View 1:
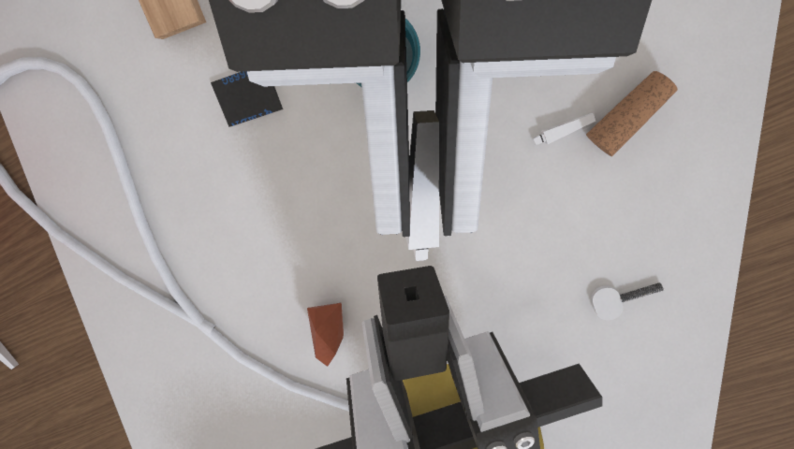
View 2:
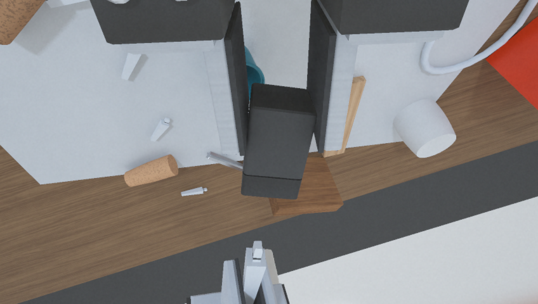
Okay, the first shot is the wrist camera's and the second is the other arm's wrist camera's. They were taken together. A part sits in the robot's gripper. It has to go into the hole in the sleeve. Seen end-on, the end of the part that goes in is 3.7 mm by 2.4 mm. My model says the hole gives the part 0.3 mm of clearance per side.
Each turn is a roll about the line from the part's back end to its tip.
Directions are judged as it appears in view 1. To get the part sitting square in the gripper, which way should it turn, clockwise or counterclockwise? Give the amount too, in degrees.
clockwise, 9 degrees
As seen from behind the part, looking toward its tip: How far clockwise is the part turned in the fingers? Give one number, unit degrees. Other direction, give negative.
-9
